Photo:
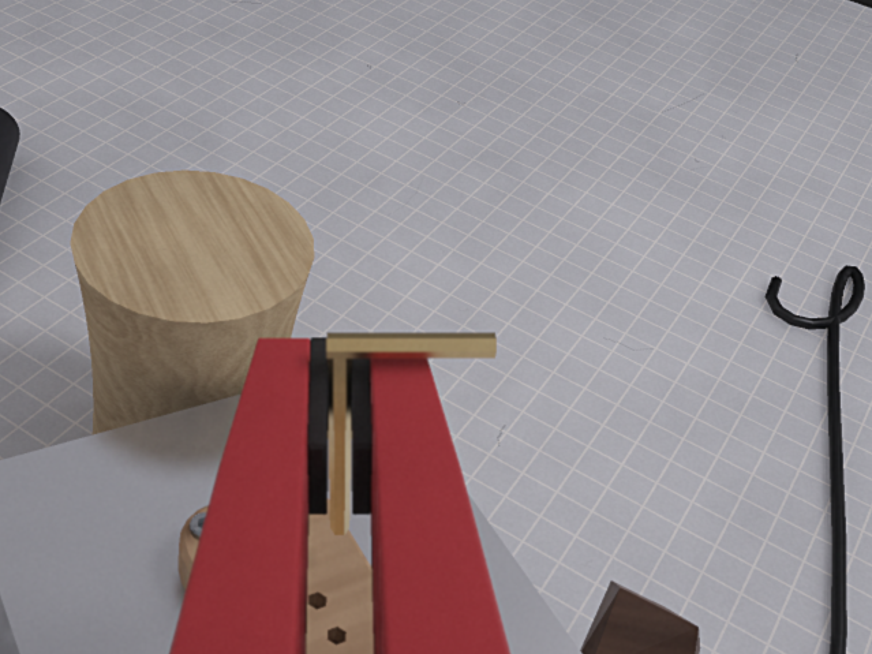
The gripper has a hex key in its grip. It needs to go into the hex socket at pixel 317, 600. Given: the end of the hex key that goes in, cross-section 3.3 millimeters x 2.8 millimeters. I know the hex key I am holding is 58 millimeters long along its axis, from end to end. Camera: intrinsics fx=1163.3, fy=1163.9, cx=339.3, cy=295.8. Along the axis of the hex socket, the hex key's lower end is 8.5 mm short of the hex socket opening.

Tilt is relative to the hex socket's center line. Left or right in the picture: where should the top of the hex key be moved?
Right
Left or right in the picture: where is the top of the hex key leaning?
Left
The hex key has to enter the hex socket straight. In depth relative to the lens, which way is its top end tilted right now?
Toward the lens
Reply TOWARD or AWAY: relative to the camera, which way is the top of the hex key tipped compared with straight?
TOWARD
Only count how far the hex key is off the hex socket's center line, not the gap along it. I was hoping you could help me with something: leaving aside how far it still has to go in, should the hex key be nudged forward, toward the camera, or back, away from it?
forward
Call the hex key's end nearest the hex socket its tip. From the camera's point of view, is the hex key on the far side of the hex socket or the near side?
The far side
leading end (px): [339, 527]
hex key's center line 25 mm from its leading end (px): [339, 459]
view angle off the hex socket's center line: 34.7°
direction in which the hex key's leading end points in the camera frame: [0.00, 0.57, 0.82]
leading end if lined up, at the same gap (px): [322, 570]
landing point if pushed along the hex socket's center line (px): [334, 558]
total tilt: 15.5°
